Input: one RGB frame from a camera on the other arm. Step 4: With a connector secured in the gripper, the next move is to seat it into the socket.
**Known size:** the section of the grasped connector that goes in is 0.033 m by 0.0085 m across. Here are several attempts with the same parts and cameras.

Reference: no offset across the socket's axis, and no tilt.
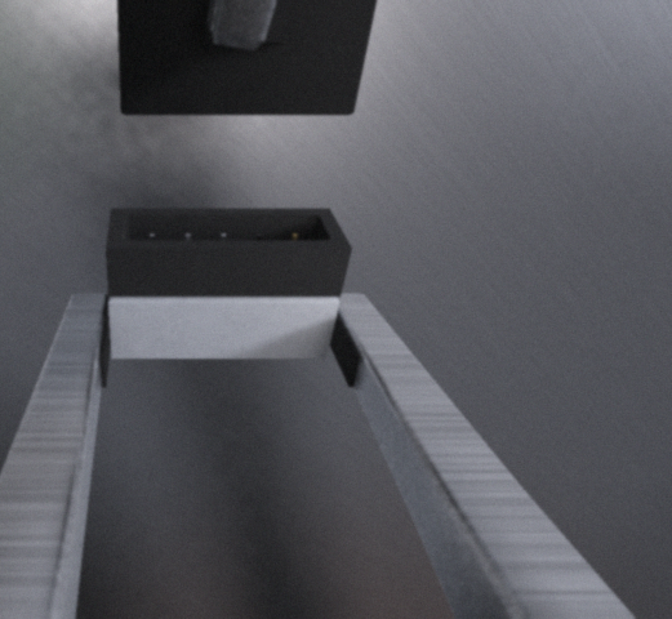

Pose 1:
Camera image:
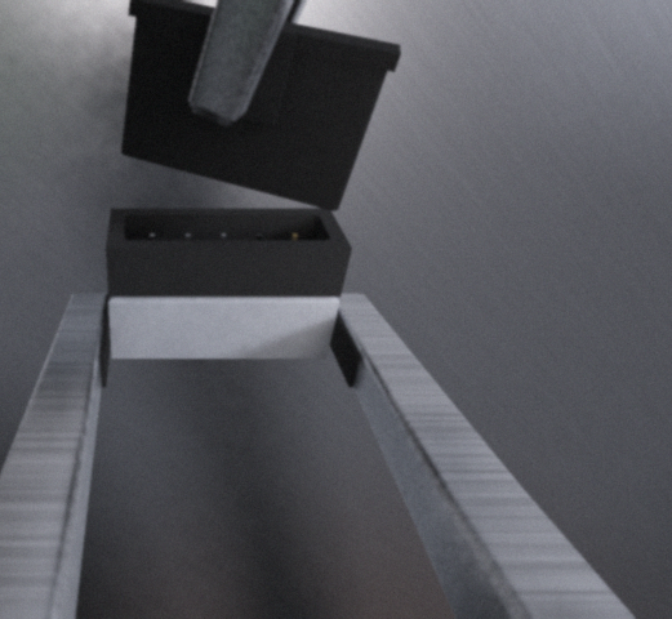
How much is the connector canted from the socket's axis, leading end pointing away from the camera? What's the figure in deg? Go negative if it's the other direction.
-2
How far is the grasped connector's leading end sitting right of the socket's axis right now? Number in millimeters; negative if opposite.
0
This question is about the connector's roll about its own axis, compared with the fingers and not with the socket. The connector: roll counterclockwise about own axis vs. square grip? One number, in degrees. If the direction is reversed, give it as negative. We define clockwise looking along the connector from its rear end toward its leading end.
0
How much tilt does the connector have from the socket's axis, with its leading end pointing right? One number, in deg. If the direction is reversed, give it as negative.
-8
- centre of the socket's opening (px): (224, 227)
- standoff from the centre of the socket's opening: 11 mm

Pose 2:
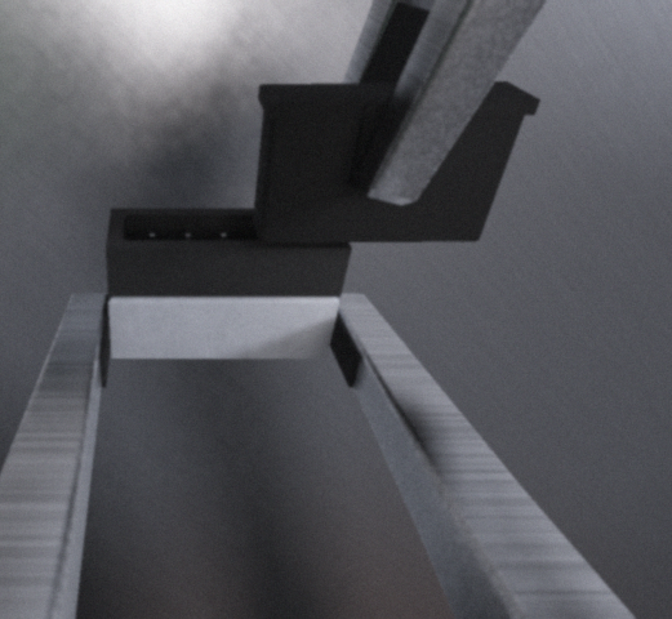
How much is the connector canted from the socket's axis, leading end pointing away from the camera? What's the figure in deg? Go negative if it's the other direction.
0
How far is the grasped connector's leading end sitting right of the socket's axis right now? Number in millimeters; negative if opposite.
21
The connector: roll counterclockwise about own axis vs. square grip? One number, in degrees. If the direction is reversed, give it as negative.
0
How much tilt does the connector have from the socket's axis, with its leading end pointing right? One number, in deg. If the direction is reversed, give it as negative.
1
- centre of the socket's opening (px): (224, 227)
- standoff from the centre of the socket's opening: 3 mm

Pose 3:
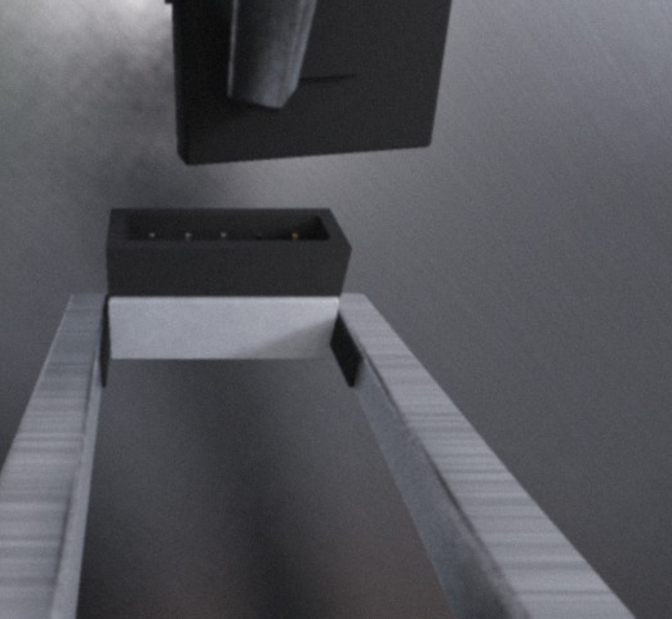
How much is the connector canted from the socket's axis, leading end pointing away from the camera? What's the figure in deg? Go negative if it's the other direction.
-10
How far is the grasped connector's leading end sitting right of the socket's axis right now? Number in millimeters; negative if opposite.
10
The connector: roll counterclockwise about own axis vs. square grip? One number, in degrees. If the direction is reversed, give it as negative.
33
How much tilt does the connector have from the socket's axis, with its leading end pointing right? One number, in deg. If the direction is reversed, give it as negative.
5
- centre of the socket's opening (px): (224, 227)
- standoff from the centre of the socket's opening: 16 mm

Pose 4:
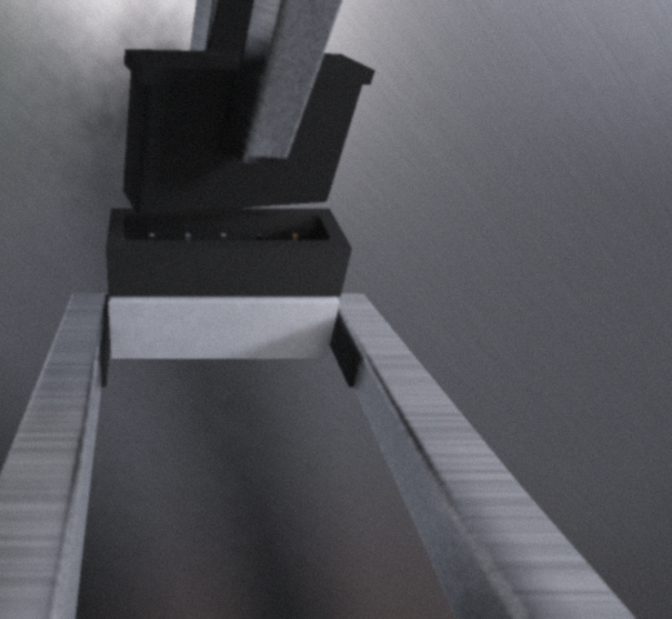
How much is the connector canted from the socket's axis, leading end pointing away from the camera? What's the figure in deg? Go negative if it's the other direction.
0
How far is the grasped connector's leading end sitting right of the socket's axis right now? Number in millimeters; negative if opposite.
0
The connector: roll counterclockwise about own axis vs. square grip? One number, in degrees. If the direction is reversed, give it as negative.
2
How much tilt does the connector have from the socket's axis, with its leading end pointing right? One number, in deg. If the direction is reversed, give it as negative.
-5
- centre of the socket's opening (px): (224, 227)
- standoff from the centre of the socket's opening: 5 mm

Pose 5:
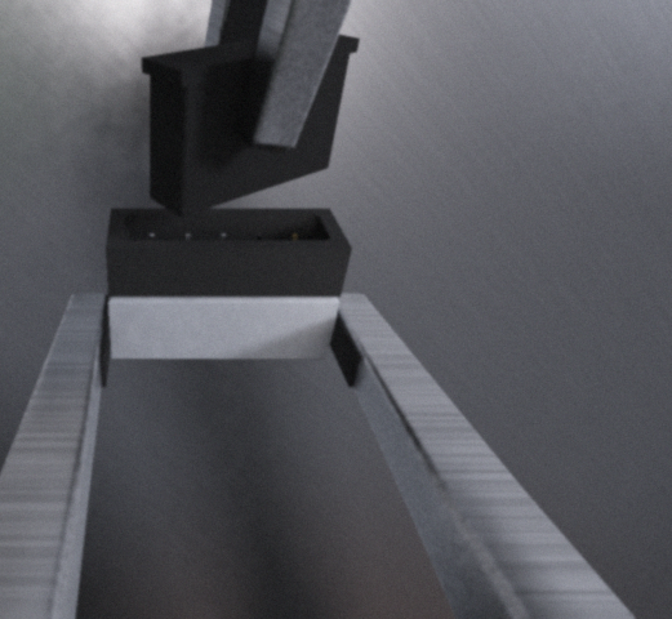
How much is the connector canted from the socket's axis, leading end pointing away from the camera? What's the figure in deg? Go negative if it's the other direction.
0
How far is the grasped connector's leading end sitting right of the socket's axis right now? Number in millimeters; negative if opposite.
3
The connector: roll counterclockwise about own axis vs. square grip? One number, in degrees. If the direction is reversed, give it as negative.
23
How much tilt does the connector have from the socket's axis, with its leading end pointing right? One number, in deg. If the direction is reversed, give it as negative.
0
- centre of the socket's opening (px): (224, 227)
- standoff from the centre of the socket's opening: 6 mm
